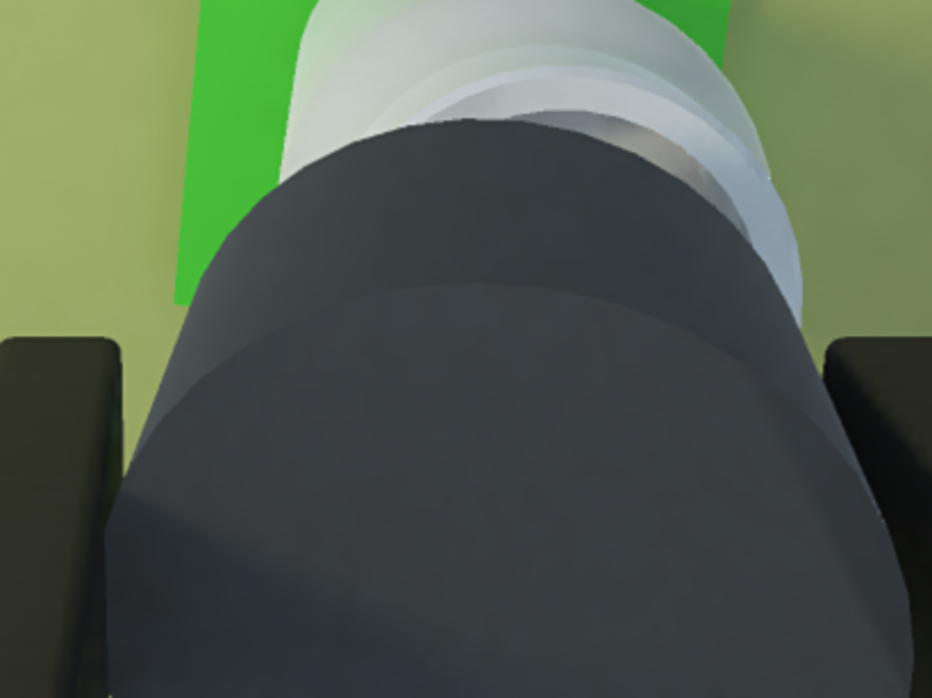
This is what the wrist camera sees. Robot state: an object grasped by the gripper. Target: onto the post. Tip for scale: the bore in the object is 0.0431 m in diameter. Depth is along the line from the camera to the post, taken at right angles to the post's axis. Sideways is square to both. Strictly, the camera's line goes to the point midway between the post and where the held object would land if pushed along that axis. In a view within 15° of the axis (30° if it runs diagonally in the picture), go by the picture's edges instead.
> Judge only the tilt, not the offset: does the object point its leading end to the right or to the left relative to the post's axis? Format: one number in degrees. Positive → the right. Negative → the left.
+8
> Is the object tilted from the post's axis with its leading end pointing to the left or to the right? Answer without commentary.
Right
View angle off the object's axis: 30°
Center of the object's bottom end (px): (483, 412)
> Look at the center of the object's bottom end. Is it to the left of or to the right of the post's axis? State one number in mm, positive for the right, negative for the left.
-8.8
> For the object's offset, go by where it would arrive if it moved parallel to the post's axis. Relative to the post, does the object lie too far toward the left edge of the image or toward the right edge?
It lies too far toward the left edge.
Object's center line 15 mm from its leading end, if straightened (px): (506, 500)
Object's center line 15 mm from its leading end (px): (485, 533)
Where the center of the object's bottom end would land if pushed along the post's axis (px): (460, 323)
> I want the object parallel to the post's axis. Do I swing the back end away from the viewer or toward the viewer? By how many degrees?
Toward, 7°
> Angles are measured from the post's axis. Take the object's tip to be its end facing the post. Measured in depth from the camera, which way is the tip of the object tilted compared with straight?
Toward the camera
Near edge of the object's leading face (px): (371, 134)
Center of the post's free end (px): (561, 302)
